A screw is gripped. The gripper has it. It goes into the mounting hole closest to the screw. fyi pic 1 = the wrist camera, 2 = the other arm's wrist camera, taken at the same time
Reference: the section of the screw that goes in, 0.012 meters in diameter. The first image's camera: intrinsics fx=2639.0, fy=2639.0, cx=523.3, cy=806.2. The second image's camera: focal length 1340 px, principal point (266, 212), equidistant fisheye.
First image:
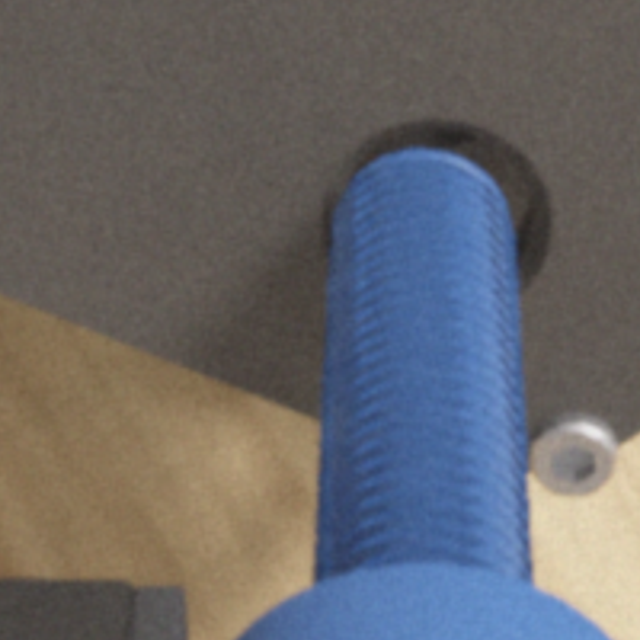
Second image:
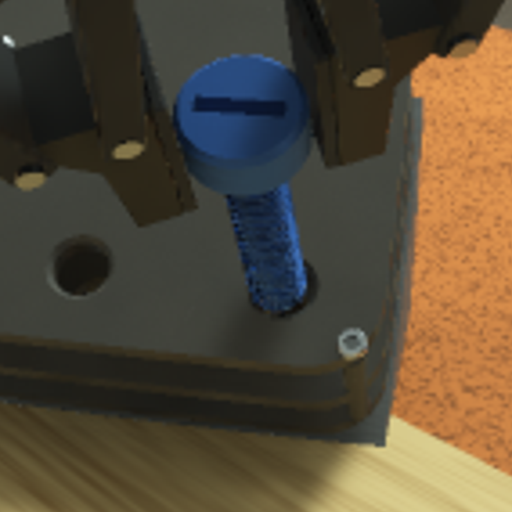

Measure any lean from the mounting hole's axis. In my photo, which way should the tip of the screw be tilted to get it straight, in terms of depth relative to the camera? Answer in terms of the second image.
Away from the camera
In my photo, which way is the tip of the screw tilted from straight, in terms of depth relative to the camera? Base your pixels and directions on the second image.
Toward the camera
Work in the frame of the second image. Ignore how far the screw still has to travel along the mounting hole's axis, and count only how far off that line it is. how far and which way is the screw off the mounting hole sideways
0.9 mm left
